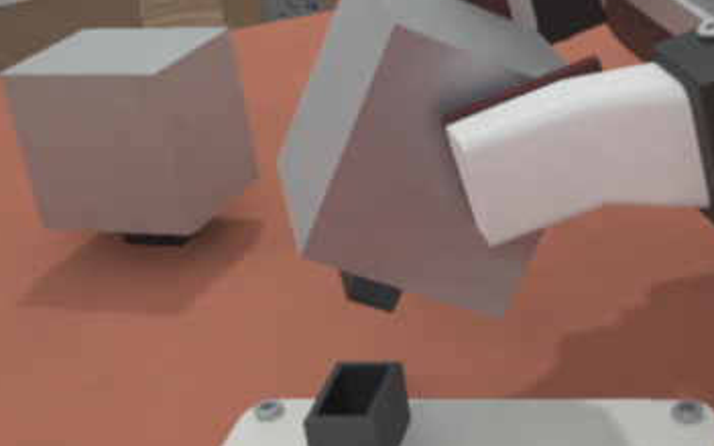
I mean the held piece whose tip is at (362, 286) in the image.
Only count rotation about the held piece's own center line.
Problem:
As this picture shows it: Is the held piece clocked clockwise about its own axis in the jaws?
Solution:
Yes
